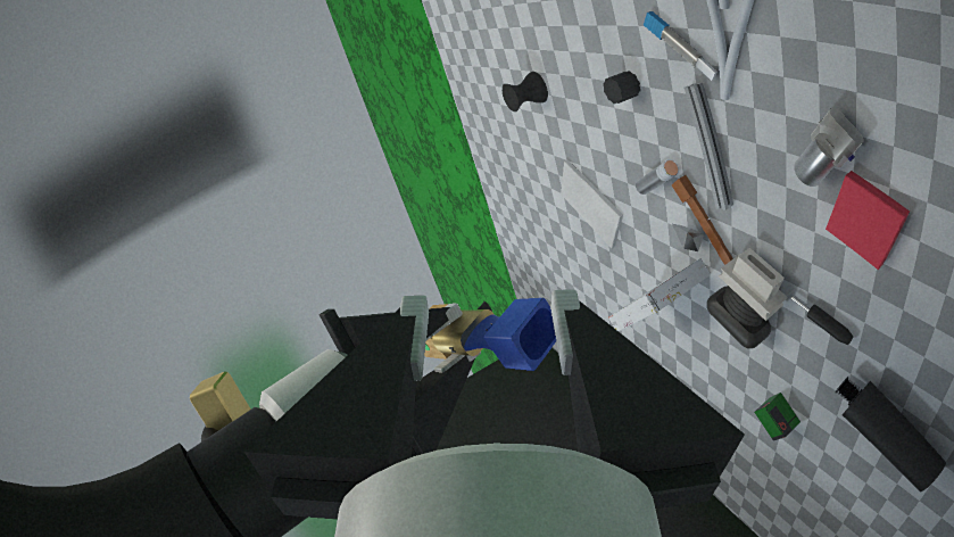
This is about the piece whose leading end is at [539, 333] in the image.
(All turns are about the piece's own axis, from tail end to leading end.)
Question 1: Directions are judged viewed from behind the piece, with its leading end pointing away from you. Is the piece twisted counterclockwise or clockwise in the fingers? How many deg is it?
11° clockwise
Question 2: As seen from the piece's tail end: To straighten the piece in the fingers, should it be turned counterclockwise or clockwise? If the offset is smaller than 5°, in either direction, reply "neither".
Counterclockwise
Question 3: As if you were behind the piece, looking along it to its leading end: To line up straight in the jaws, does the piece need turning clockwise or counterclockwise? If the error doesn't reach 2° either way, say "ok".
Counterclockwise
